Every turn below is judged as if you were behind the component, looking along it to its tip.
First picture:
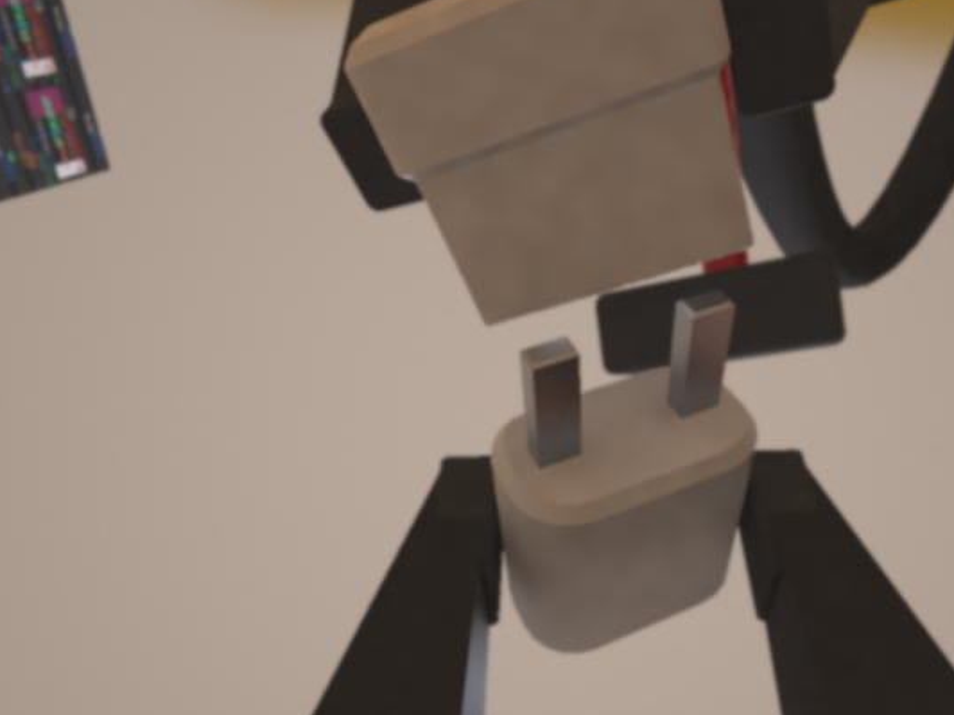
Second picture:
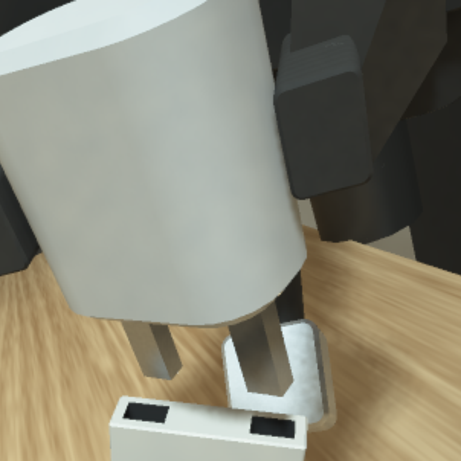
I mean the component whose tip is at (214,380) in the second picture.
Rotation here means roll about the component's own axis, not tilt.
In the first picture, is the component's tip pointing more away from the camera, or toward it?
toward

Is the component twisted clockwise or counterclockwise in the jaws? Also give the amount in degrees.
clockwise, 24.3°
